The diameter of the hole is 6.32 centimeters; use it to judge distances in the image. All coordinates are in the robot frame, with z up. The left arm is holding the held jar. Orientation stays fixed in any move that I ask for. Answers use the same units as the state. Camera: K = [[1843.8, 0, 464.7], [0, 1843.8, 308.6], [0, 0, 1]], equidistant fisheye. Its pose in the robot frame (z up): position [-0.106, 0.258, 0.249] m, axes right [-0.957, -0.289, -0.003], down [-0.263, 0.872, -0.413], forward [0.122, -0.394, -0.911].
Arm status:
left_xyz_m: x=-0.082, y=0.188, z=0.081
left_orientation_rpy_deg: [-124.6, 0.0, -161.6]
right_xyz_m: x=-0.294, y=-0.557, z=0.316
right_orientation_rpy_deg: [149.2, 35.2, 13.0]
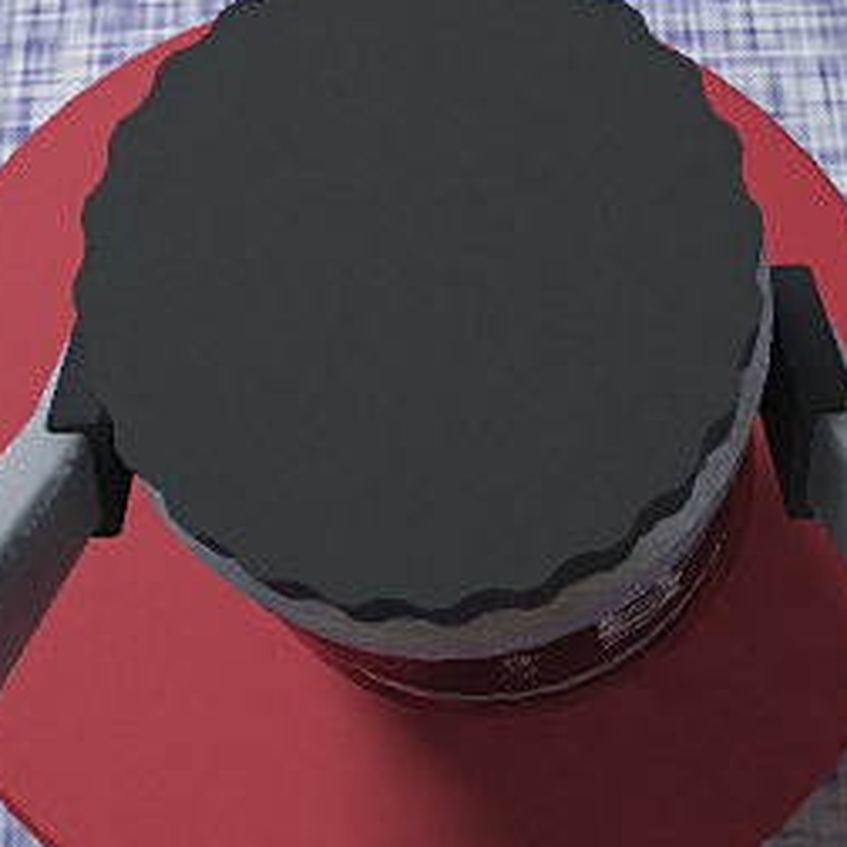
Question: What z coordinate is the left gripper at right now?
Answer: 0.081 m
